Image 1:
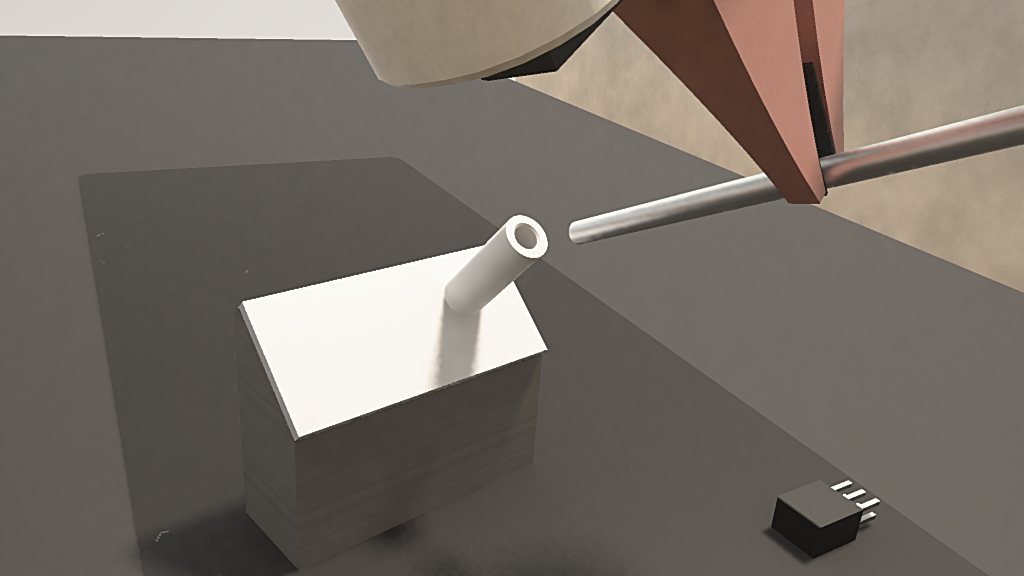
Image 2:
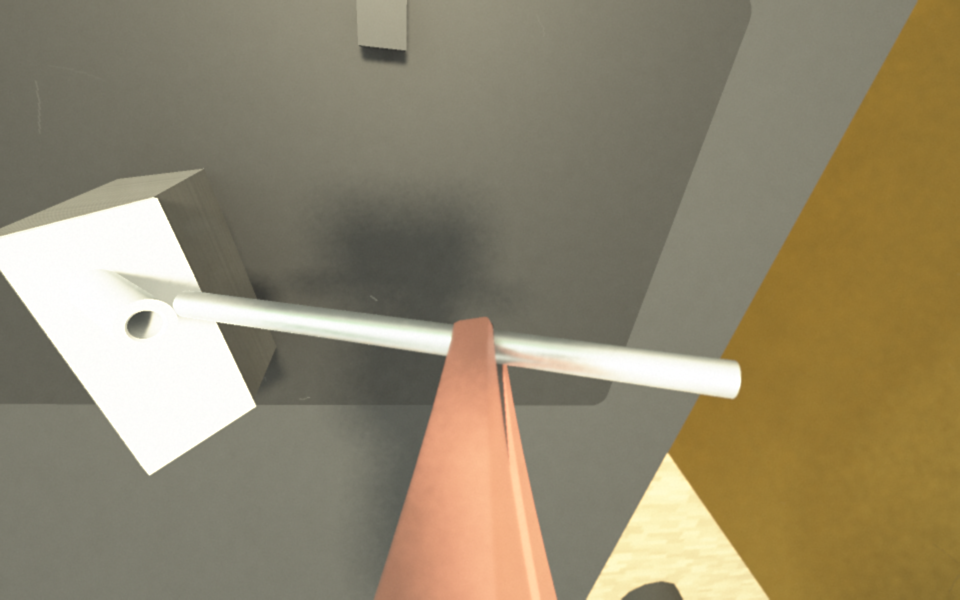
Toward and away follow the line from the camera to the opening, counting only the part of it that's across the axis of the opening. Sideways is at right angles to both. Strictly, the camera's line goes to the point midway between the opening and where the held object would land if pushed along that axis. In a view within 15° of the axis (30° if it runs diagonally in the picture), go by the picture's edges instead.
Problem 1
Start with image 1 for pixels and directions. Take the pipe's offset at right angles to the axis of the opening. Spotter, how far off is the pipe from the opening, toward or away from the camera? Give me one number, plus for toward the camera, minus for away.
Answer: -3 mm
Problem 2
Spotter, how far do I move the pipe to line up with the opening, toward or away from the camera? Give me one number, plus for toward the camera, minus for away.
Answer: +3 mm
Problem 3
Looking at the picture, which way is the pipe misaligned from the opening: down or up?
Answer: Down
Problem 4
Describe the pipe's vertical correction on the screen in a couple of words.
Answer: Move it up
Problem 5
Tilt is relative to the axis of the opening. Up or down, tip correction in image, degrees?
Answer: Down 18°
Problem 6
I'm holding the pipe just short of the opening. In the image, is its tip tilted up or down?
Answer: Up
